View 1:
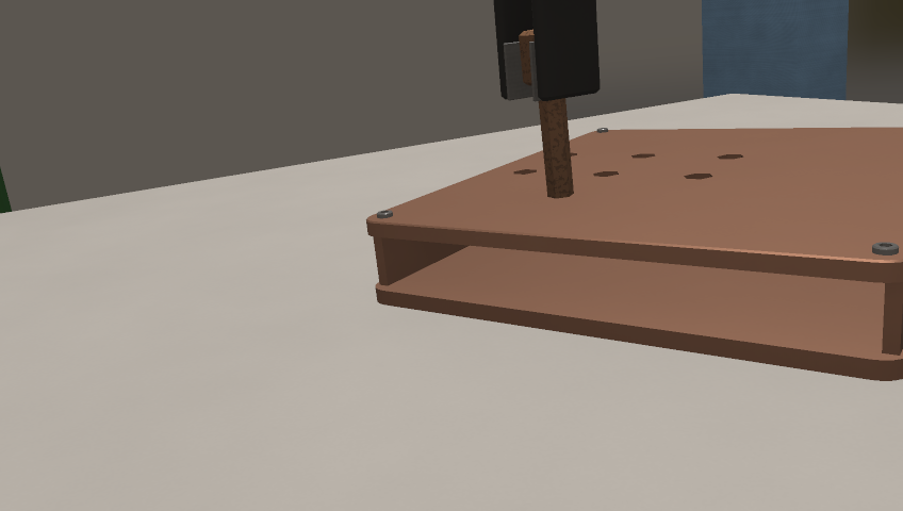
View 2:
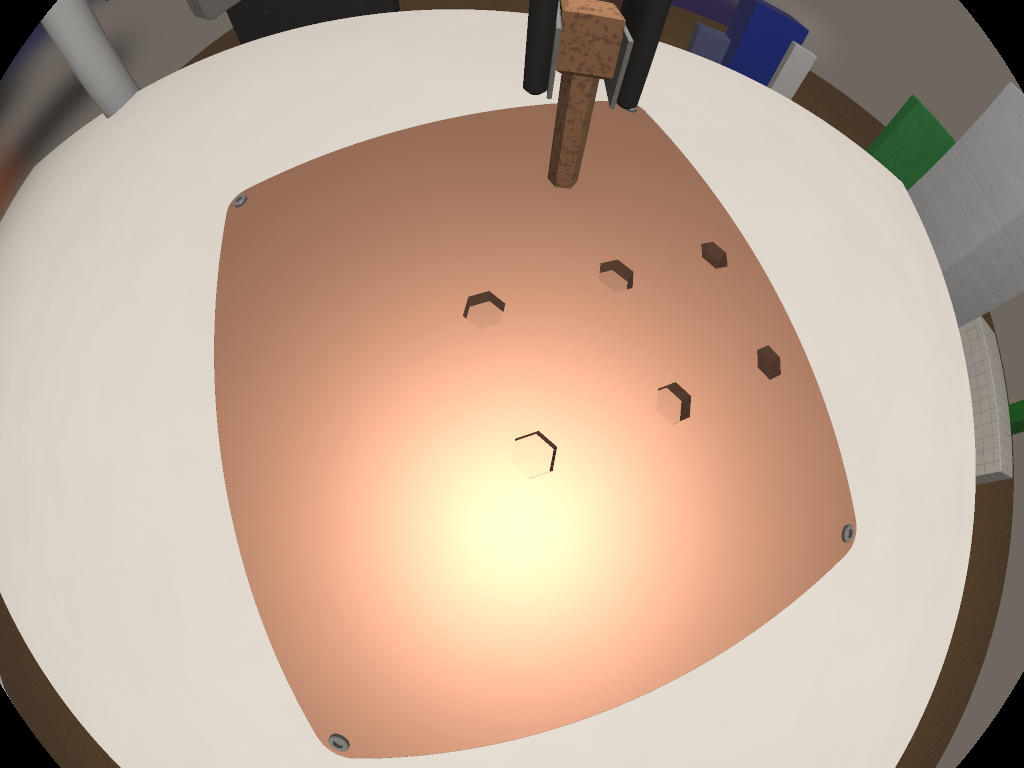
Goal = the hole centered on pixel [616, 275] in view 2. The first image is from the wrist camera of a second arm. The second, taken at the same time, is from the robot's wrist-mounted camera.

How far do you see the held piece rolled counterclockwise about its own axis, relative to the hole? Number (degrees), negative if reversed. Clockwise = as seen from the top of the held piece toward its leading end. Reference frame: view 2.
-23
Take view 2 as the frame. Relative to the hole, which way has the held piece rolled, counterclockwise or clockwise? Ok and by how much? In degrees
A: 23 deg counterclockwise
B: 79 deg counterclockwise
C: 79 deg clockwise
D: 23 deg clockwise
D
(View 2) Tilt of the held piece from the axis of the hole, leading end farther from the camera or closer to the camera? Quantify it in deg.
closer, 2 deg
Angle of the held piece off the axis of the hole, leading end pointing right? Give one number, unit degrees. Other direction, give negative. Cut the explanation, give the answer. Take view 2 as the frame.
1
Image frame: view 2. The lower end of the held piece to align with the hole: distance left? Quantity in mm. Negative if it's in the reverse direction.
-17.8
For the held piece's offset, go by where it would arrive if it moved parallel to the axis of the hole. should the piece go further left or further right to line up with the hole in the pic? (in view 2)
further right
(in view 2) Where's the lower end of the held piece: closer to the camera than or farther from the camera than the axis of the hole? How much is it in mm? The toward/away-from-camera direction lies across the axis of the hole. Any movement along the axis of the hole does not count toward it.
farther, 22.4 mm
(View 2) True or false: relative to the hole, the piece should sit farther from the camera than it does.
False
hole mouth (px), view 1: [605, 173]
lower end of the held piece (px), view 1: [560, 195]
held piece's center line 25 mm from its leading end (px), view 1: [552, 102]
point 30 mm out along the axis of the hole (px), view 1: [600, 71]
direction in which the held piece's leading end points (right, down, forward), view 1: [0.13, 0.94, 0.31]
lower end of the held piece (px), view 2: [562, 179]
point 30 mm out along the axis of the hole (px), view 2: [672, 167]
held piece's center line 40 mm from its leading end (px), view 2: [589, 21]
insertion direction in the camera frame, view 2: [-0.03, 0.27, 0.96]
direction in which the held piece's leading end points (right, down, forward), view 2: [-0.02, 0.31, 0.95]
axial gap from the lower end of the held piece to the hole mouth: 0.3 mm
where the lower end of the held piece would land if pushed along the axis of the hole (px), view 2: [562, 180]
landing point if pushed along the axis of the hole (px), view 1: [560, 196]
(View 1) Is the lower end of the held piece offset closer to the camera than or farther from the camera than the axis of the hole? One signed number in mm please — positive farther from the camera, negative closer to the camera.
-25.5
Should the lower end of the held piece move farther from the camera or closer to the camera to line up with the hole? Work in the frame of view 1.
farther
